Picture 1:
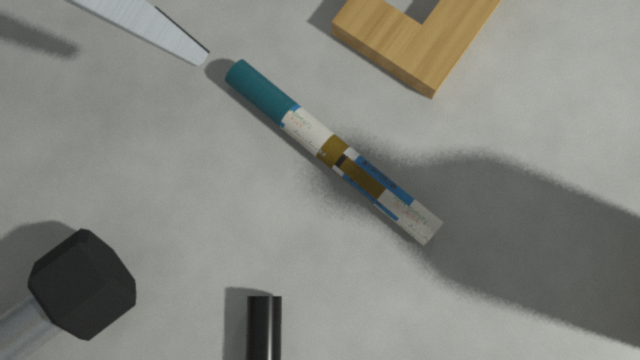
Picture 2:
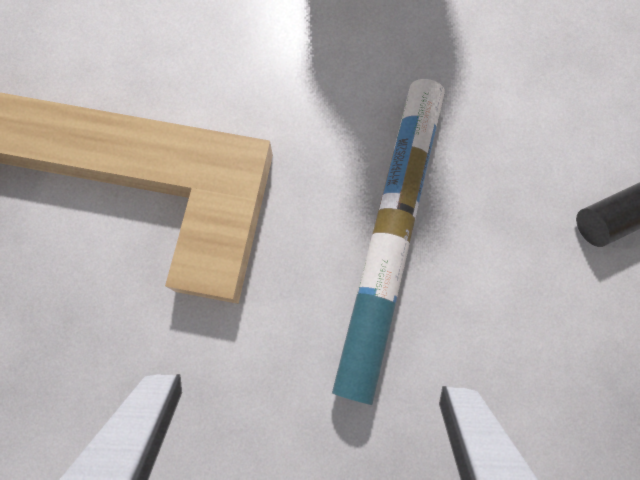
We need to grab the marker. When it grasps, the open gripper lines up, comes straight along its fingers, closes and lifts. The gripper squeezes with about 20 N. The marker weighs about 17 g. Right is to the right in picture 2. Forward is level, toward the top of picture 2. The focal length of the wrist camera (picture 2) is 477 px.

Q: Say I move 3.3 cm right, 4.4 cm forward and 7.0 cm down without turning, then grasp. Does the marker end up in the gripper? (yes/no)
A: yes
